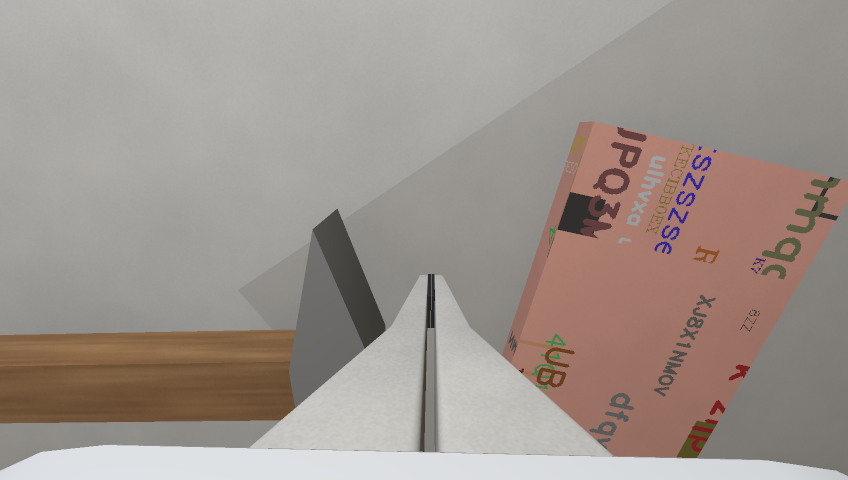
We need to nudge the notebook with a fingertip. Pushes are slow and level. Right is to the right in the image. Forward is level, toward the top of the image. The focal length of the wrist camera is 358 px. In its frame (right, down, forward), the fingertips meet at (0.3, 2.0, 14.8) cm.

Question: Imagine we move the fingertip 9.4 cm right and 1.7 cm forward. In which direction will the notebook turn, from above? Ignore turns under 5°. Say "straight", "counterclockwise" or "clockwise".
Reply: clockwise

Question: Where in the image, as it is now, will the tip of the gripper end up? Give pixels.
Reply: (669, 251)

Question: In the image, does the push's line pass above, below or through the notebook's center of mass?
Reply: Above it

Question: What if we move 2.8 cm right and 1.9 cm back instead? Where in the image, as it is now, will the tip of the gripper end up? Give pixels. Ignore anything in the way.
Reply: (495, 329)

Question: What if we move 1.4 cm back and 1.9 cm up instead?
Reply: (430, 343)

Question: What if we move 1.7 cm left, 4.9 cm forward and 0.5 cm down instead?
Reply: (388, 166)
